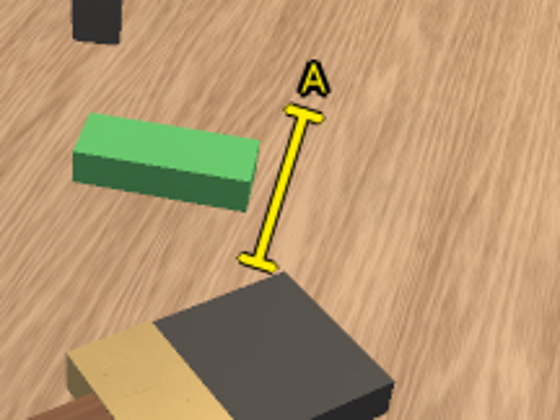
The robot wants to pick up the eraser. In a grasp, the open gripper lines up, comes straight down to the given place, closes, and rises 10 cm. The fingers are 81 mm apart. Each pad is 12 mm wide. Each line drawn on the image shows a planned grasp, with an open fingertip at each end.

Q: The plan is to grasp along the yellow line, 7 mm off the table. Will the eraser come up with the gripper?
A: No.
